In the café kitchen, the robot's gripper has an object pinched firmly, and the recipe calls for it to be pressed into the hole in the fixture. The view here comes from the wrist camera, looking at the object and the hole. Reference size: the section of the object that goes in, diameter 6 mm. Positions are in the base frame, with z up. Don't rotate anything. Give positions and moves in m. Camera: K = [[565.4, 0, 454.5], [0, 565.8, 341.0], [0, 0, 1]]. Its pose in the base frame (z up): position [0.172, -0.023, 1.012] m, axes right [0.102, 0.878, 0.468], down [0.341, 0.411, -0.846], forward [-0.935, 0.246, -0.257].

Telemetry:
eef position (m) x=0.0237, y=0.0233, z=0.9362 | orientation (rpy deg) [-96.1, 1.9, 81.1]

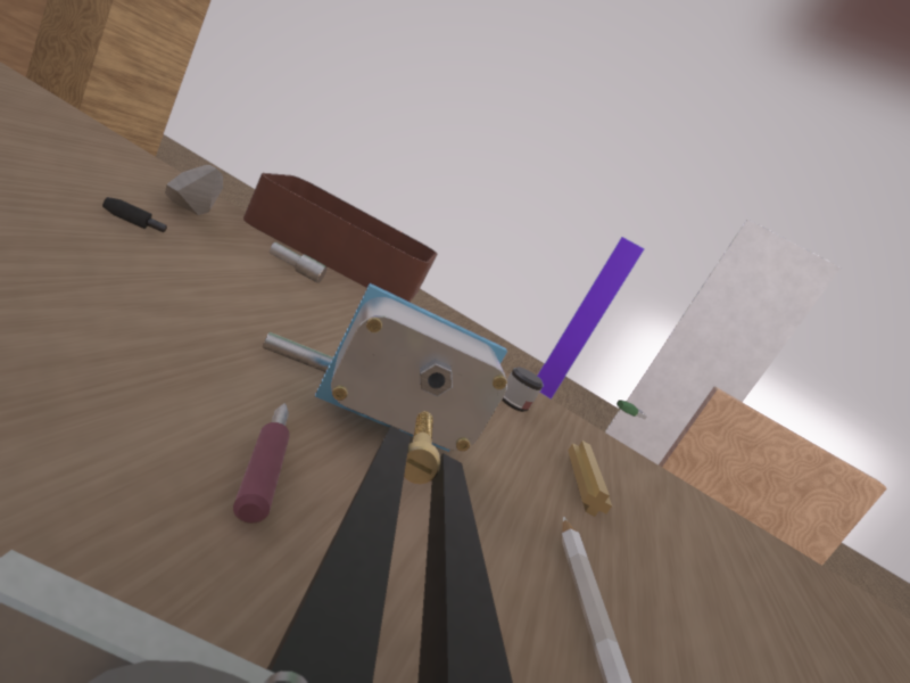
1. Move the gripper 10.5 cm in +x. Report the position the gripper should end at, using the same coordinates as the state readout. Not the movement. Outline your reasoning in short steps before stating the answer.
Now at x=0.0237, y=0.0233, z=0.9362
Move by x=0.1050, y=0.0000, z=0.0000
x: 0.0237 + 0.1050 = 0.1287
y: 0.0233 + 0.0000 = 0.0233
z: 0.9362 + 0.0000 = 0.9362
Final answer: x=0.1287, y=0.0233, z=0.9362
